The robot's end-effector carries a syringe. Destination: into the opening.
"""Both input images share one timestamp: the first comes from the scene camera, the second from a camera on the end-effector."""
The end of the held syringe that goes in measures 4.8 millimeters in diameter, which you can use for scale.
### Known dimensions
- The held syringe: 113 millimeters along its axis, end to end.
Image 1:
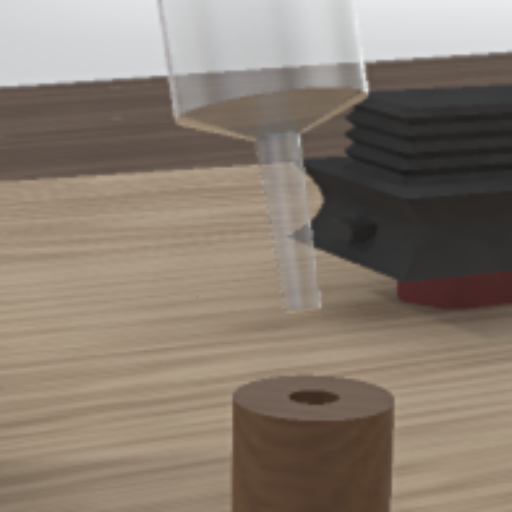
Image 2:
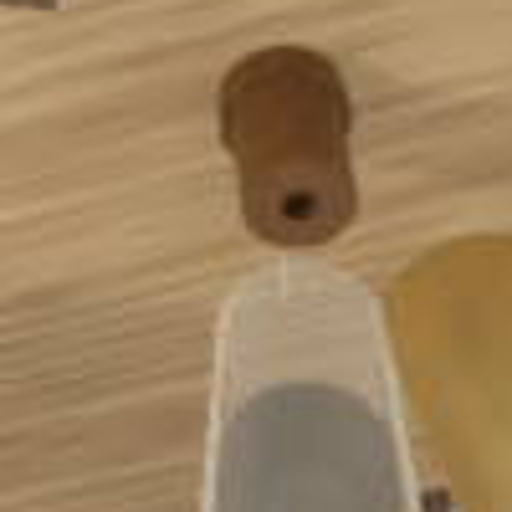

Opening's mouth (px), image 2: [300, 205]
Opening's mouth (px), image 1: [314, 397]
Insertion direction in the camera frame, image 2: [-0.05, -0.56, 0.83]
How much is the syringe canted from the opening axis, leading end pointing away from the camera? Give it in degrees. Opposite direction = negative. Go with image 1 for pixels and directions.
-17
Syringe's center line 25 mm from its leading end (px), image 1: [266, 71]
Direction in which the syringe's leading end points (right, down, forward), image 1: [0.15, 0.99, 0.05]
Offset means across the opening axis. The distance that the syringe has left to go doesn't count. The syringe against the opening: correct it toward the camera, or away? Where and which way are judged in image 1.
away
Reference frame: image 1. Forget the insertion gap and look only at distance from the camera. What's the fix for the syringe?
Move it away from the camera.
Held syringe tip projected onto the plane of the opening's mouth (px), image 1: [301, 400]
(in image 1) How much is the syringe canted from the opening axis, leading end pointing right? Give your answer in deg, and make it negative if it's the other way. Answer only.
10
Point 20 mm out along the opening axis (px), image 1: [318, 211]
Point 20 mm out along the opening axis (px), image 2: [318, 308]
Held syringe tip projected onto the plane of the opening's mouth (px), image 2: [288, 212]
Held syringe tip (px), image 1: [303, 310]
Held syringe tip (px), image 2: [296, 259]
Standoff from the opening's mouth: 9.8 mm
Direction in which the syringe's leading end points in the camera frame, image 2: [0.05, -0.26, 0.96]
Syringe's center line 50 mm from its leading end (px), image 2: [308, 483]
